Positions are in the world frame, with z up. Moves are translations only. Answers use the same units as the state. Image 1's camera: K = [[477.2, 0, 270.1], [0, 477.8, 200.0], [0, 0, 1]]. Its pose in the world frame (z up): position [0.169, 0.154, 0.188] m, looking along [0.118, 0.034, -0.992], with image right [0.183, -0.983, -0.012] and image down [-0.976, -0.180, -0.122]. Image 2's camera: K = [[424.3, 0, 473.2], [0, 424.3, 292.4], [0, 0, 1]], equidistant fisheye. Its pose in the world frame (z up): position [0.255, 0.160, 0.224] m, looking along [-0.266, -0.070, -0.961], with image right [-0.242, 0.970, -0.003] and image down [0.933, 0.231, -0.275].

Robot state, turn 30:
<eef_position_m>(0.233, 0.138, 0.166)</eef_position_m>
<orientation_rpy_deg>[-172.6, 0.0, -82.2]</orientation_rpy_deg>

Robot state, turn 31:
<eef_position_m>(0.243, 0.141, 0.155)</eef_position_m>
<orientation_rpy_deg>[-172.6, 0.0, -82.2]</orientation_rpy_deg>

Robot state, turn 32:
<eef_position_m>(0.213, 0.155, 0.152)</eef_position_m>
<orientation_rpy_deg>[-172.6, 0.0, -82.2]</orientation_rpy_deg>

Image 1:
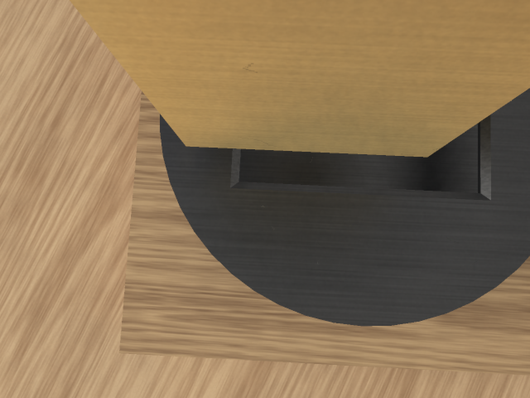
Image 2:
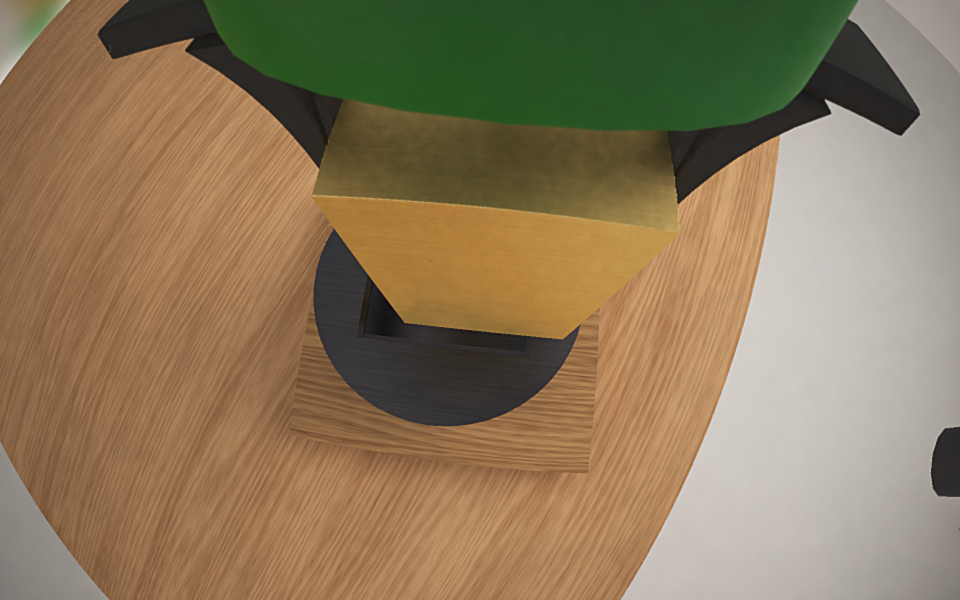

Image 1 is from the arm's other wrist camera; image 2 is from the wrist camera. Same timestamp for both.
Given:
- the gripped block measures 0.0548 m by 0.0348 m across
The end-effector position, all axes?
(0.213, 0.155, 0.152)
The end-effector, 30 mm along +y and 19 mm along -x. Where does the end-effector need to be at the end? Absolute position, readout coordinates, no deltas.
(0.194, 0.185, 0.152)
